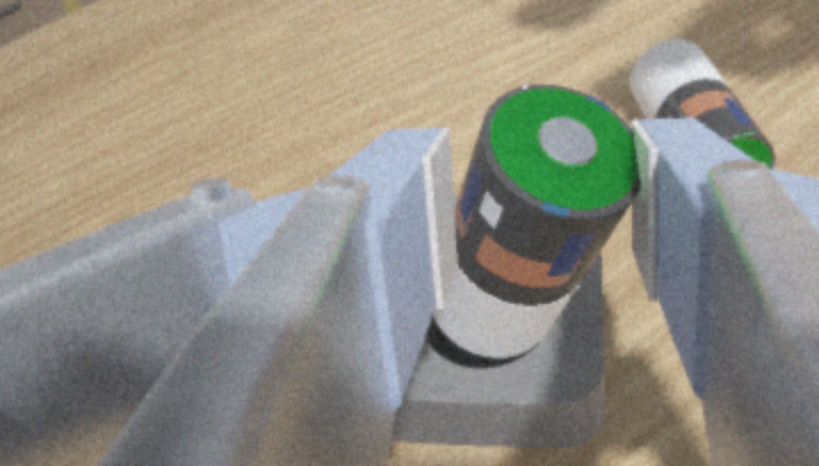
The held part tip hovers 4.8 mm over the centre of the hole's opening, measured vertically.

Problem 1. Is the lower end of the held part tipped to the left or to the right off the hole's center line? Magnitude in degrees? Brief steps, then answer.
Lower end at x=492, y=300
50 mm back along its center line: x=566, y=144
If it were straight, that would be at x=454, y=100
The difference has a component of 98.3 px to the right
At about 6.51 px/mm, that's 98.3 / 6.51 = 15.1 mm
Its rear end leans asin(15.1 / 50) = 18° that way, so its lower end points to the left
So: 18° left
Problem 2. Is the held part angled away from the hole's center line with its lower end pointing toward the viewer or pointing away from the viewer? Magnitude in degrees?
14° away
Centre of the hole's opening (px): x=485, y=314
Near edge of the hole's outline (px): x=496, y=367
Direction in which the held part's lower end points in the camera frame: [-0.28, 0.66, 0.70]
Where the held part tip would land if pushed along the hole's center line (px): x=494, y=314
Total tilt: 22°
